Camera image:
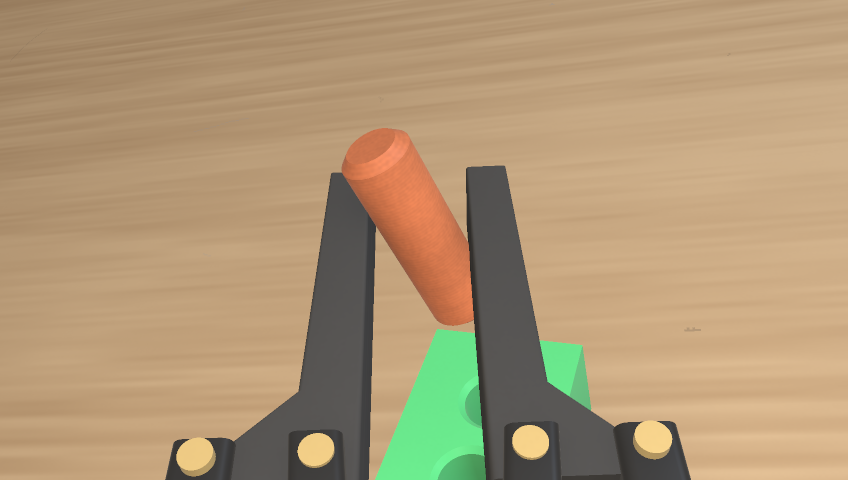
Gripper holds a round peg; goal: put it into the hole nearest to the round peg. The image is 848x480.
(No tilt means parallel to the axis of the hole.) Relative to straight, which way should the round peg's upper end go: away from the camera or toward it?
Its upper end should go toward the camera.
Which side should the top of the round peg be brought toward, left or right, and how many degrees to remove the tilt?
Right, 12°
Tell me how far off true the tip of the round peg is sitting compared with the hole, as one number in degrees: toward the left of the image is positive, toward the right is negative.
-12°
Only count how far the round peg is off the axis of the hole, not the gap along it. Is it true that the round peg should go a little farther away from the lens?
Yes
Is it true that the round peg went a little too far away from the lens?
No
